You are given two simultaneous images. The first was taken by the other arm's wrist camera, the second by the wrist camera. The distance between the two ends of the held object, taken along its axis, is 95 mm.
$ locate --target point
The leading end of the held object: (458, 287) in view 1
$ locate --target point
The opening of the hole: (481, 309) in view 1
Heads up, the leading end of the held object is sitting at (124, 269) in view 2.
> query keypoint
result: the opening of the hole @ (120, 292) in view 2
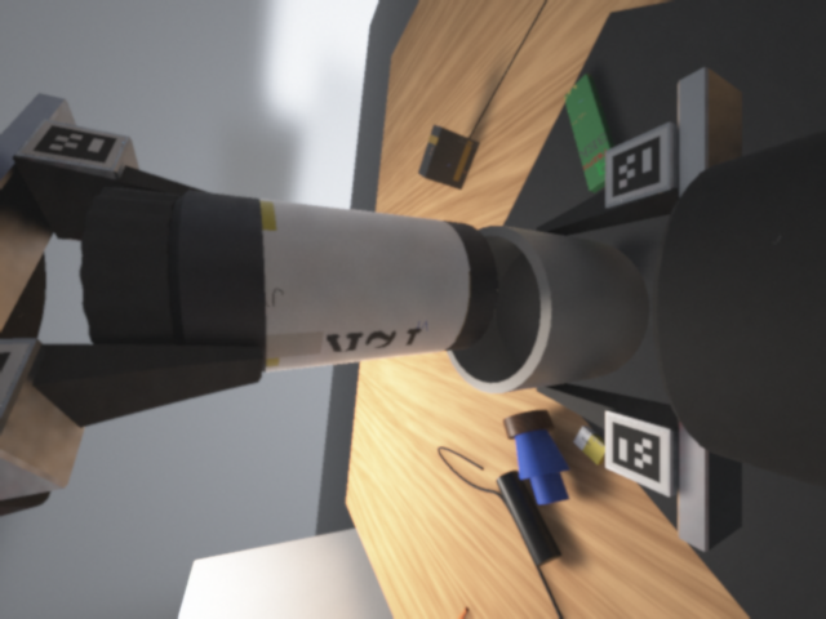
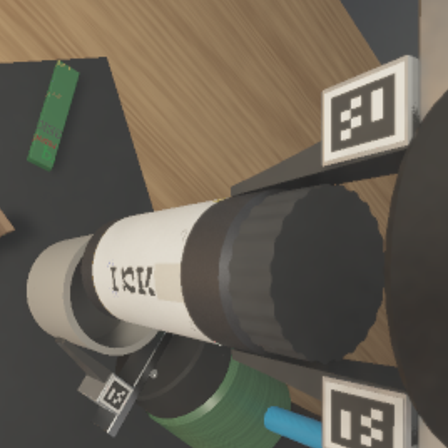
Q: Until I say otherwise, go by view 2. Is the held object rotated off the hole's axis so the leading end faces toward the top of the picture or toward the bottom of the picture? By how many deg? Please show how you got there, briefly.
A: Leading end at (124, 269)
50 mm back along its center line: (201, 271)
If it were straight, that would be at (202, 266)
The difference has a component of 5.0 px toward the bottom of the picture
At about 2.85 px/mm, that's 5.0 / 2.85 = 1.8 mm
Its tail end leans asin(1.8 / 50) = 2° that way, so its leading end points toward the top of the picture
=> Up, 2°

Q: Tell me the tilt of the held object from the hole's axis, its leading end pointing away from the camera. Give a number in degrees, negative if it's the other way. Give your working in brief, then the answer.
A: If it were straight, the held object would be seen about 33° from end-on
It's seen about 32° from end-on
Its tail end leans 33 - 32 = 1° nearer to the camera, so its leading end points further from the camera
=> 1

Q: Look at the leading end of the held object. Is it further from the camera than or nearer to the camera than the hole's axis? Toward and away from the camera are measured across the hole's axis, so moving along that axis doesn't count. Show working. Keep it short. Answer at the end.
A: View 2: leading end at (124, 269), hole at (120, 292)
View 1: leading end at (458, 287), hole at (481, 309)
Let g be the gap along the axis, d the offset away from view 2's camera, and s the offset downward in view 2
s ≈ -11.2 mm
In view 2 it looks 1.4 mm out along the axis: 0.53 g + 0.84 d + 0.05 s = 1.4
In view 1 it looks 8.7 mm out along the axis: 0.77 g - 0.52 d - 0.37 s = 8.7
Solving: g = 5.3 mm, d = -1.0 mm
=> Nearer
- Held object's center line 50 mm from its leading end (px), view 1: (323, 287)
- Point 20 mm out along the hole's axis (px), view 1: (434, 309)
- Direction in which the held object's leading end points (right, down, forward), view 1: [0.89, -0.03, 0.46]
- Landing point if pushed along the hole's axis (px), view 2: (118, 269)
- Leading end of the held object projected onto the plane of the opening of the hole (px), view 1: (469, 287)

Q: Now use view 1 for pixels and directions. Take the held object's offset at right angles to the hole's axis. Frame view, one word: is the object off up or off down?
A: up

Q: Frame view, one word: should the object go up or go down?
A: down
